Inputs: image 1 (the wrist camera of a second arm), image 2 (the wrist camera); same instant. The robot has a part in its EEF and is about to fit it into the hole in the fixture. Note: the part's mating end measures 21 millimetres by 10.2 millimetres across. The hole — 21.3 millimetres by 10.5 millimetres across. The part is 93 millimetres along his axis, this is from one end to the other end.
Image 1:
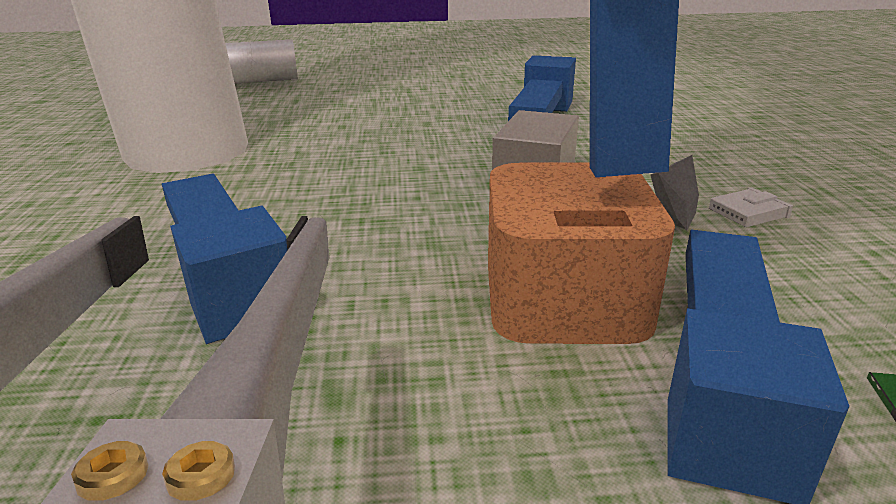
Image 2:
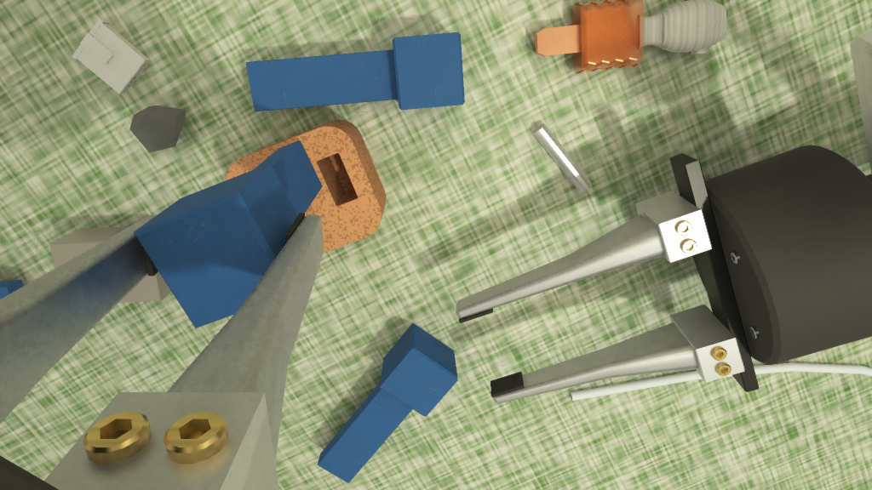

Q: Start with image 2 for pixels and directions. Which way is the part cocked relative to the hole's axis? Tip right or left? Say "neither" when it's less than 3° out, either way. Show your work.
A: Tip at [300, 168]
50 mm back along its center line: [264, 208]
If it were straight, that would be at [268, 193]
The difference has a component of 5.0 px left
At about 3.14 px/mm, that's 5.0 / 3.14 = 1.6 mm
Its back end leans asin(1.6 / 50) = 2° that way, so its tip points right
=> neither
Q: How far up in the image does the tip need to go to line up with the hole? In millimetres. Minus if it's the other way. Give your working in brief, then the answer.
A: Tip at [300, 168], hole at [337, 179]
Gap along the axis ≈ 11.4 mm
Pushed straight in, it lands at [306, 163]
Its miss has a component of 16.3 px up in the image
Scale that way ≈ 2.31 px/mm
Offset = 16.3 / 2.31 = 7.1 mm
=> -7.1
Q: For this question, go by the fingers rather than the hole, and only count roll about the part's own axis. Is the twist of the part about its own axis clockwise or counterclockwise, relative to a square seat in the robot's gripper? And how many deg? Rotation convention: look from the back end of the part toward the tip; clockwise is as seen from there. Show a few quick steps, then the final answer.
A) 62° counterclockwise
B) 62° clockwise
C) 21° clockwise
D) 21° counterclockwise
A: Across its tip, its midline runs from [288, 144] to [311, 191]
Square in the fingers, that would run from [297, 142] to [303, 192]
So it's rolled about 21° counterclockwise
=> D
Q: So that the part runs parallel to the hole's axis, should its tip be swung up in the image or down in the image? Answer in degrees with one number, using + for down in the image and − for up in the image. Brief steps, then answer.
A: Tip at [300, 168]
50 mm back along its center line: [264, 208]
If it were straight, that would be at [268, 193]
The difference has a component of 15.4 px down in the image
At about 3.05 px/mm, that's 15.4 / 3.05 = 5.0 mm
Its back end leans asin(5.0 / 50) = 6° that way, so its tip points up in the image
=> 6
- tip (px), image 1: [628, 169]
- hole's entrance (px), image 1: [592, 218]
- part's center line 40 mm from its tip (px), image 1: [632, 26]
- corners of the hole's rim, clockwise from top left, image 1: [553, 210], [624, 210], [633, 226], [557, 226]
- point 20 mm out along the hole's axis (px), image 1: [599, 153]
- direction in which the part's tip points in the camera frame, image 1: [0.09, 0.90, 0.42]
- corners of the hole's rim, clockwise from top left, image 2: [316, 161], [338, 152], [358, 198], [336, 206]
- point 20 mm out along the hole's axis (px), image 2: [330, 189]
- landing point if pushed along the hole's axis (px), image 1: [623, 204]
